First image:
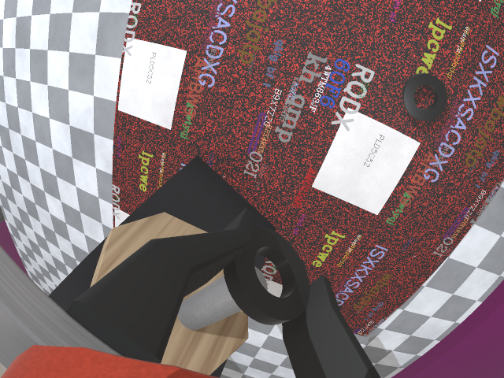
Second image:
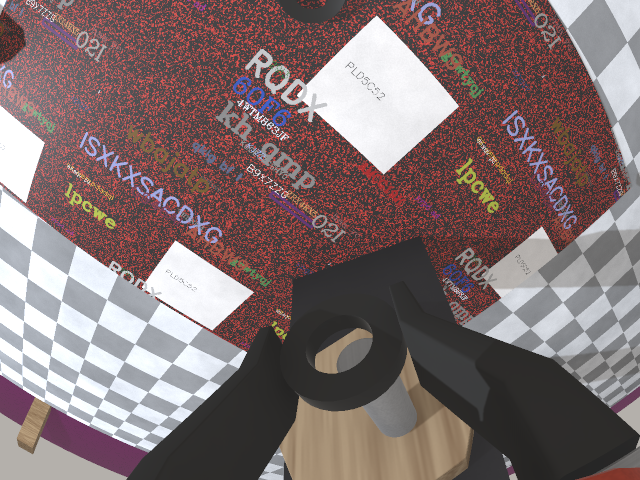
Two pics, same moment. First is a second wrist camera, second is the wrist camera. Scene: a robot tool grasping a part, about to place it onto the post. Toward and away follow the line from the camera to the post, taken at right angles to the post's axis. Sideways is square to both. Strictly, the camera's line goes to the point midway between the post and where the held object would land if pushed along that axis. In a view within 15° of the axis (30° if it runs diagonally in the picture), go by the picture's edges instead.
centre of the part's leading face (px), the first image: [263, 278]
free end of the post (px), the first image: [253, 281]
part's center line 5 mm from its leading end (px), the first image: [272, 273]
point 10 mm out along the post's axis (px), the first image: [270, 271]
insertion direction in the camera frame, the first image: [-0.63, 0.57, 0.52]
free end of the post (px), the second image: [360, 357]
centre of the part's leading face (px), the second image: [346, 355]
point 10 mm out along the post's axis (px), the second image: [350, 339]
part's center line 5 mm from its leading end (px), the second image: [340, 346]
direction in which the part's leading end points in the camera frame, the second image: [0.38, 0.74, 0.55]
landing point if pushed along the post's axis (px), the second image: [356, 371]
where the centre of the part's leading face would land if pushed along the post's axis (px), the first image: [247, 287]
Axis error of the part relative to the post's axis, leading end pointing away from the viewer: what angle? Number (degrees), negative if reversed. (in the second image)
2
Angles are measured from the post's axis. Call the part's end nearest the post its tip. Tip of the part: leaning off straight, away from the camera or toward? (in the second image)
Away
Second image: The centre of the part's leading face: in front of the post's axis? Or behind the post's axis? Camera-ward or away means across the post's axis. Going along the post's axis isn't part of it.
in front
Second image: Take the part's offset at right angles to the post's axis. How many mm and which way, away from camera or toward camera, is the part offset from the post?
4.0 mm toward the camera.
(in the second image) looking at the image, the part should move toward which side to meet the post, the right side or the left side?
the right side
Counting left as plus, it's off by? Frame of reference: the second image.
3.4 mm
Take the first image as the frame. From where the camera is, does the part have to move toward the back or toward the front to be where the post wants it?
back
